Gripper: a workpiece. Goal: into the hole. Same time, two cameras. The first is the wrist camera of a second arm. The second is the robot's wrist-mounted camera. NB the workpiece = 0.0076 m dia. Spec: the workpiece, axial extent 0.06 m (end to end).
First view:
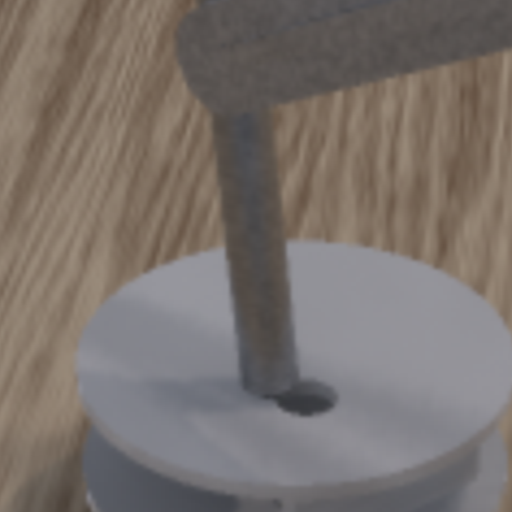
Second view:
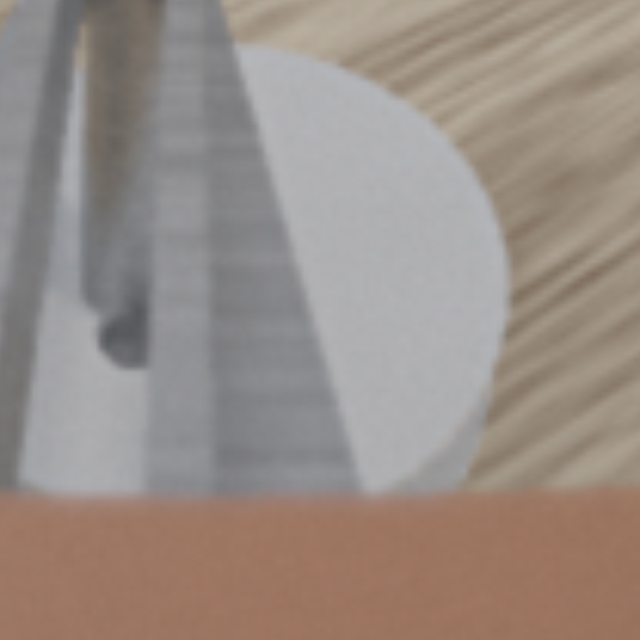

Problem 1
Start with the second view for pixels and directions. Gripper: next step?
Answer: Swing the workpiece's upper end 3° left and 9° to the near side, pivoting on its tip. Shift the workpiece 1.6 mm right and 4.4 mm to the near side. Then push it straight in.
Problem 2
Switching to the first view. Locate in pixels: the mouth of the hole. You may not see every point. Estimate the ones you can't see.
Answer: (306, 397)
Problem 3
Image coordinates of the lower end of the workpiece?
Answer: (271, 388)
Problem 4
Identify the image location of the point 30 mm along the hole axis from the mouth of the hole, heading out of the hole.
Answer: (309, 190)
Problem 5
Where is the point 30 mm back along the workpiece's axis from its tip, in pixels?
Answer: (246, 168)
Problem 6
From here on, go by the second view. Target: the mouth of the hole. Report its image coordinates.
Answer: (138, 334)
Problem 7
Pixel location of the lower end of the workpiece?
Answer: (119, 294)
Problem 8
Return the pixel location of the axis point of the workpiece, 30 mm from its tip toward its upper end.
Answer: (124, 70)
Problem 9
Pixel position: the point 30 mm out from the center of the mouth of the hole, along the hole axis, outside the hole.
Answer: (130, 154)
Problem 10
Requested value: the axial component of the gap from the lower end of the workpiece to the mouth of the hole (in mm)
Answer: 0.6 mm
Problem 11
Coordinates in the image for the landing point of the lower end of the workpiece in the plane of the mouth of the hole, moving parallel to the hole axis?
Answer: (120, 297)
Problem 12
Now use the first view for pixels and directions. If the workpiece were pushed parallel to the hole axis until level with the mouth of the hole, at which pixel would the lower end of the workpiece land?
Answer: (271, 392)
